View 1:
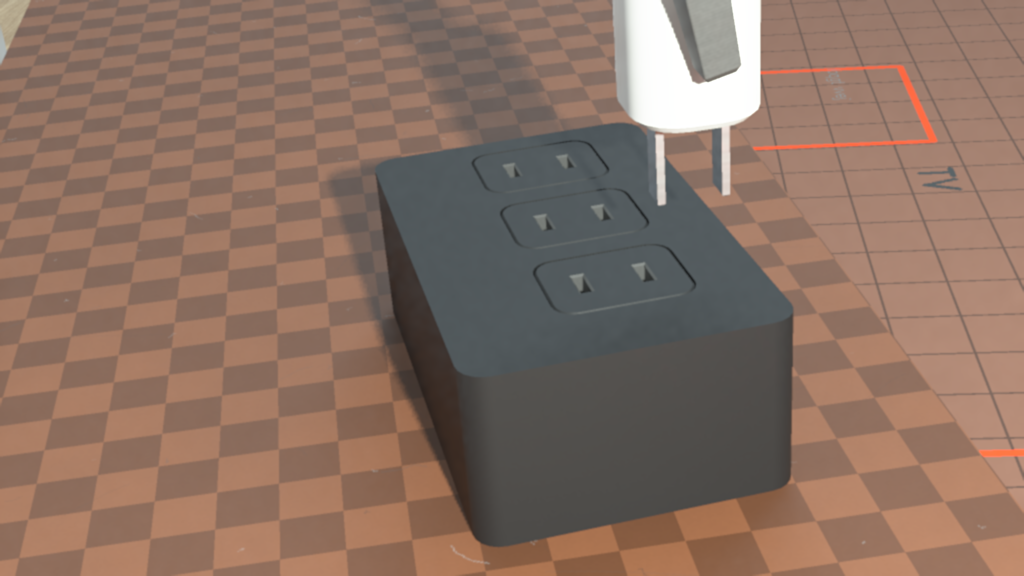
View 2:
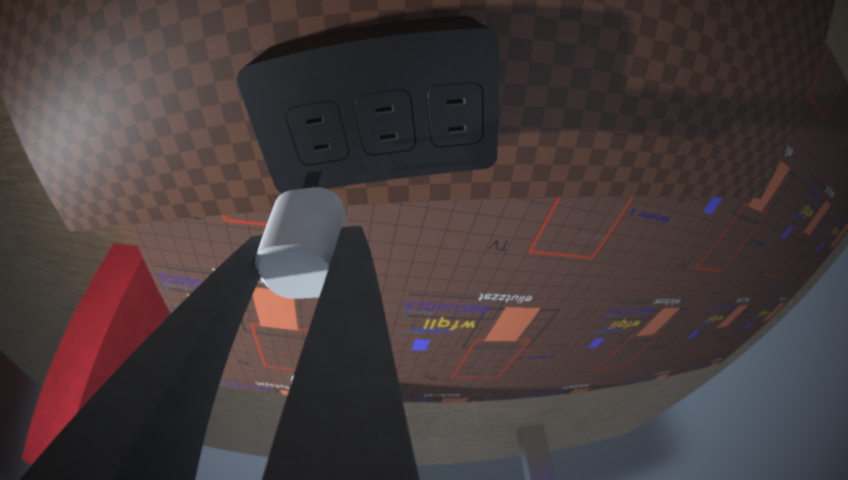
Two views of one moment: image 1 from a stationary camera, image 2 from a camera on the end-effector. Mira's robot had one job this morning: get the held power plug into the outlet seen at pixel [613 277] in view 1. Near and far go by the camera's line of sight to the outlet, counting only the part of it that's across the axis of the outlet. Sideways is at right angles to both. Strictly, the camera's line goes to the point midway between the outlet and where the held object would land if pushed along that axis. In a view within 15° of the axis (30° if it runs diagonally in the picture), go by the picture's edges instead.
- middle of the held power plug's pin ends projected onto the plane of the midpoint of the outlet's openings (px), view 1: (690, 266)
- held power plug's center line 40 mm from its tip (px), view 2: (301, 256)

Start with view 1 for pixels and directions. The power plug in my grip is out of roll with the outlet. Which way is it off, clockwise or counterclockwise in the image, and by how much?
Clockwise, by 3°.

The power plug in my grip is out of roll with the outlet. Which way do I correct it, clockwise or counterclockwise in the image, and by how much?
Counterclockwise, by 3°.
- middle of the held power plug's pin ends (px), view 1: (689, 194)
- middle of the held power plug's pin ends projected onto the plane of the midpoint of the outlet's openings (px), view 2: (324, 165)
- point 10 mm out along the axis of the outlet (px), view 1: (610, 231)

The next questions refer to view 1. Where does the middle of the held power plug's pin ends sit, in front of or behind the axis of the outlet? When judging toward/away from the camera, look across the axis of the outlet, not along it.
behind
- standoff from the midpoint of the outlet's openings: 15.5 mm
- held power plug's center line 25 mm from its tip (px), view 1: (686, 71)
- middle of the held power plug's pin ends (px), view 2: (318, 185)
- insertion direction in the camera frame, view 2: [-0.08, -0.69, 0.72]

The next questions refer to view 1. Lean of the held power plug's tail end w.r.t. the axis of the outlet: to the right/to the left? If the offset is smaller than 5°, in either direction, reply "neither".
neither
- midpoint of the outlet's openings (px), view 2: (317, 134)
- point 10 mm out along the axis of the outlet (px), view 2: (313, 145)
